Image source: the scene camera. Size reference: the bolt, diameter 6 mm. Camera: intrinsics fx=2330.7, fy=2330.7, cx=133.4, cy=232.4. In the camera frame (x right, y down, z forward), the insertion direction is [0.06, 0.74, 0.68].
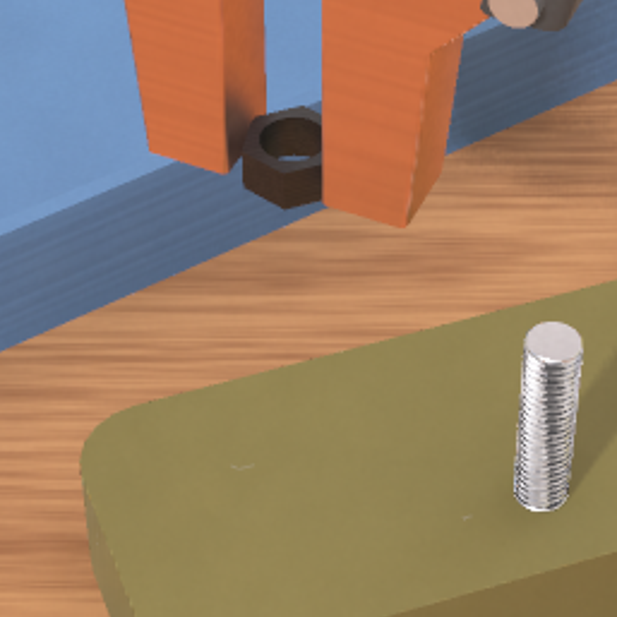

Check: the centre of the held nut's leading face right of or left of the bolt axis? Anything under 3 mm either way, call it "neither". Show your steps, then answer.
Leading end at (294, 177), bolt at (554, 340)
Gap along the axis ≈ 10.7 mm
Pushed straight on, it lands at (295, 252)
Its miss has a component of 260.9 px left
Scale that way ≈ 9.72 px/mm
Offset = 260.9 / 9.72 = 26.8 mm
Answer: Left
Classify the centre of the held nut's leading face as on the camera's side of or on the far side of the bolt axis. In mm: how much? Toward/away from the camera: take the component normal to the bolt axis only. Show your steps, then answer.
Leading end at (294, 177), bolt at (554, 340)
Gap along the axis ≈ 10.7 mm
Pushed straight on, it lands at (295, 252)
Its miss has a component of 78.8 px away from the camera
Scale that way ≈ 6.73 px/mm
Offset = 78.8 / 6.73 = 11.7 mm
Answer: Far side, 11.7 mm
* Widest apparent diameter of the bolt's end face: 58 px
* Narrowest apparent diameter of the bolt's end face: 40 px
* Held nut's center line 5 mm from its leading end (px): (293, 139)
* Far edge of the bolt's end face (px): (553, 320)
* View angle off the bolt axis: 45°
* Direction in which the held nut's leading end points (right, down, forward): [0.07, 0.75, 0.66]
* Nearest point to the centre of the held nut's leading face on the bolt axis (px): (560, 264)
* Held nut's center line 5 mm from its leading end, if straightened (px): (293, 140)
